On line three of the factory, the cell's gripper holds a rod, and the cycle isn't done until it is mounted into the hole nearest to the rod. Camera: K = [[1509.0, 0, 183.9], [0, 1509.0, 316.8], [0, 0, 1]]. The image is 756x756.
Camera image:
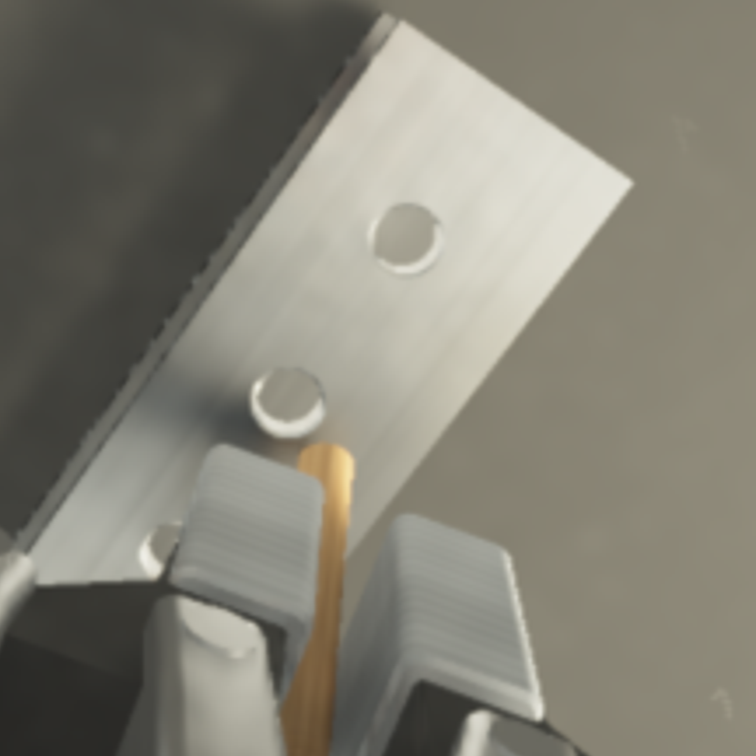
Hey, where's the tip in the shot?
(325, 456)

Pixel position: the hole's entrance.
(289, 402)

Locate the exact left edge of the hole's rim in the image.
(256, 407)

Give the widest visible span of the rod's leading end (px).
38 px

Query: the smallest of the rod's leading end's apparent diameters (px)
26 px

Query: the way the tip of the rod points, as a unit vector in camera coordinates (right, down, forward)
[0.14, -0.65, 0.75]

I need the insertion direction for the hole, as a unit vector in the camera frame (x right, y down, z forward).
[0.03, -0.24, 0.97]

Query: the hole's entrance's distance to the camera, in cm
13.5 cm

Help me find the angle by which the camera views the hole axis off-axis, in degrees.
17°

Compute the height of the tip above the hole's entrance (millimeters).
2.0 mm

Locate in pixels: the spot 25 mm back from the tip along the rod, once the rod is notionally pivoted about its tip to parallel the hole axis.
(346, 572)

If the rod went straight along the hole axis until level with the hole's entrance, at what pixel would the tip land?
(324, 449)

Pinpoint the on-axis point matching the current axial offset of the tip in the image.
(289, 409)

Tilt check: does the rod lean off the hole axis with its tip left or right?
right

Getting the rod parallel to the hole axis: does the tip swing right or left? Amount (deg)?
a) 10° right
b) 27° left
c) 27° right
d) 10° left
d

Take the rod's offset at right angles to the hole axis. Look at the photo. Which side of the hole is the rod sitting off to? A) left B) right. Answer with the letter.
B

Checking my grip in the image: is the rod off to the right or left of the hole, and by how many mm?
Right, 2.5 mm

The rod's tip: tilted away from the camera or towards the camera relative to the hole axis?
towards

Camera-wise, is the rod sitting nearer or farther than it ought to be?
farther

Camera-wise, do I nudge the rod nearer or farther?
nearer
